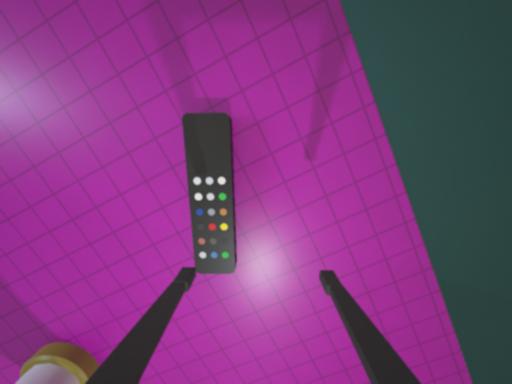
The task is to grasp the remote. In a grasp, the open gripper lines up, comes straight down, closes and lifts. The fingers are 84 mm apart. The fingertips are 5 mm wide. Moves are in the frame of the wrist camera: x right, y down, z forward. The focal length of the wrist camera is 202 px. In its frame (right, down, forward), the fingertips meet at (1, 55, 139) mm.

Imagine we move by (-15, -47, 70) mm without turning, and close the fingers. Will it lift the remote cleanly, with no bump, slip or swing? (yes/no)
no

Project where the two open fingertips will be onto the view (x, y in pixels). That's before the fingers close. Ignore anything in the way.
(202, 199) and (283, 200)

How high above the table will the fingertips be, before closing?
11 mm

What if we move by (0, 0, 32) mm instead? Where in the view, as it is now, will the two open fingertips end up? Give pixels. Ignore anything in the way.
(207, 256) and (307, 258)

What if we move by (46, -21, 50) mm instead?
(261, 228) and (351, 230)
